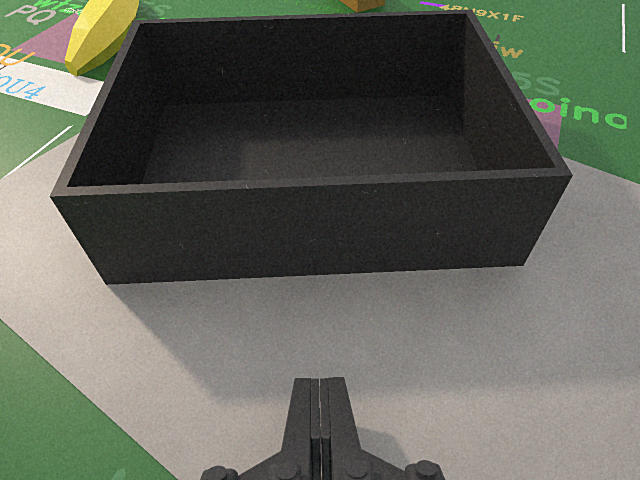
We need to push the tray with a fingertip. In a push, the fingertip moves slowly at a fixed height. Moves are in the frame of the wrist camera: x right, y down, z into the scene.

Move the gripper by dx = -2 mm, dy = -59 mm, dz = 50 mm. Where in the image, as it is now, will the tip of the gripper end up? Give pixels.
[314, 216]

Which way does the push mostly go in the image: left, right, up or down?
up

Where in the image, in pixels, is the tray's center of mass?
[310, 144]

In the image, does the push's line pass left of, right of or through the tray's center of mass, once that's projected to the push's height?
Through it

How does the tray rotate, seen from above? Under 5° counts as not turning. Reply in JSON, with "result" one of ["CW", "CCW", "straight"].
{"result": "straight"}

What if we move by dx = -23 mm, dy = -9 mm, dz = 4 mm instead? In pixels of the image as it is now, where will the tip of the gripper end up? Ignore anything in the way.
[247, 365]

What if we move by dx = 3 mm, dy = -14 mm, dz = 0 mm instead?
[328, 352]
